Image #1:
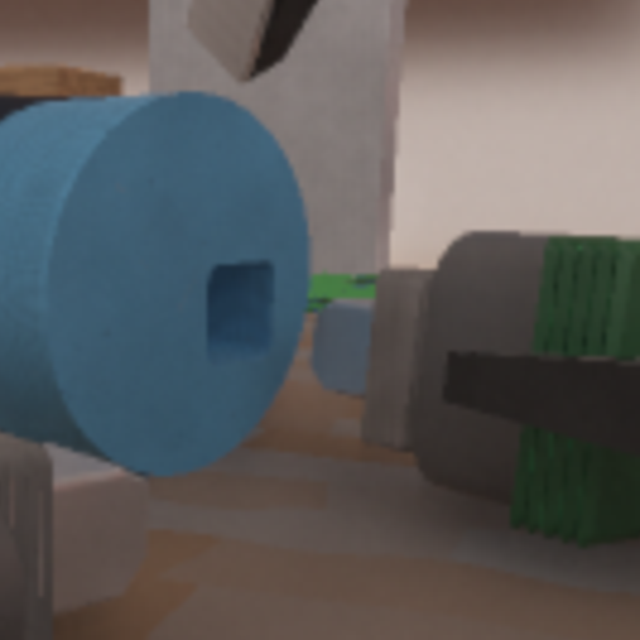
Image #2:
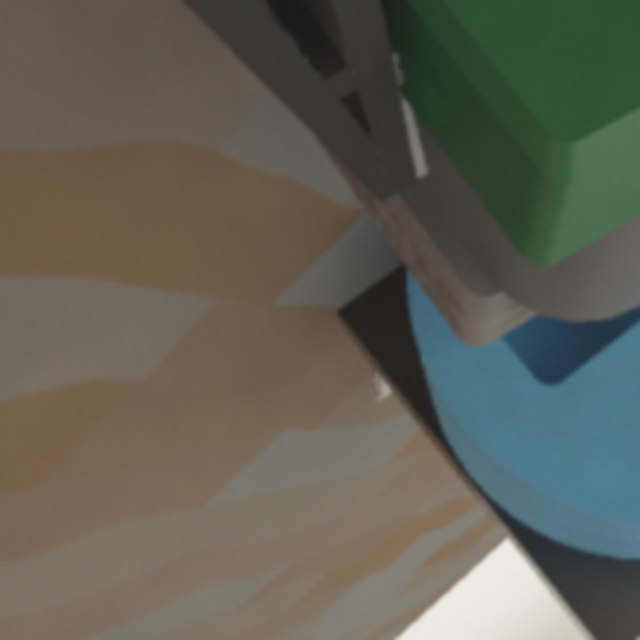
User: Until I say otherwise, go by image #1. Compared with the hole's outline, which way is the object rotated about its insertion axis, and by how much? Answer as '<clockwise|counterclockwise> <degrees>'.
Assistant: clockwise 4
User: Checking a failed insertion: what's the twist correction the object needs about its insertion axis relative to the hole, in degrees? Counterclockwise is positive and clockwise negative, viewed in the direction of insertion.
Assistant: 4°
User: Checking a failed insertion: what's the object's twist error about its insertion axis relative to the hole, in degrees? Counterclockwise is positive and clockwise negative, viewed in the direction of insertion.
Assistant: -4°
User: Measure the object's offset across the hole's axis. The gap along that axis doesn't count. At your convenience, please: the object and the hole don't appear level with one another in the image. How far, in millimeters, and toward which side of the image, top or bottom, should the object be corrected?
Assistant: Toward the top, 3.7 mm
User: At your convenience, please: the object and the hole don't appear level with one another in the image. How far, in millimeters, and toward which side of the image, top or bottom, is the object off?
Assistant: Toward the bottom, 3.7 mm
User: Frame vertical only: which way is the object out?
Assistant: Toward the bottom
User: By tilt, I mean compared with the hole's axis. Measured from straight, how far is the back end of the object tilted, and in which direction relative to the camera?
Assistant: 7°, toward the camera
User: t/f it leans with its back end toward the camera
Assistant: true
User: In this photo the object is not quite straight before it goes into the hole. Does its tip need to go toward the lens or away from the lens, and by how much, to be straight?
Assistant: Toward the lens, 7°
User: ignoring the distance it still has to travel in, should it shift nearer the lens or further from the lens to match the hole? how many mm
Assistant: nearer the lens, 10.7 mm
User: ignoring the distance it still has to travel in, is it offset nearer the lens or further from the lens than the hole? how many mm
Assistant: further from the lens, 10.7 mm
